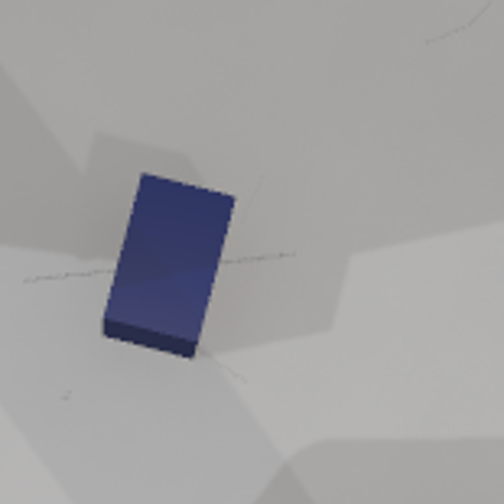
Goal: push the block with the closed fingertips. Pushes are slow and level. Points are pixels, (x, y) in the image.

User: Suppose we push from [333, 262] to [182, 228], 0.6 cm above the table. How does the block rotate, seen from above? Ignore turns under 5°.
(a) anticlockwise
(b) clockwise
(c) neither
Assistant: a
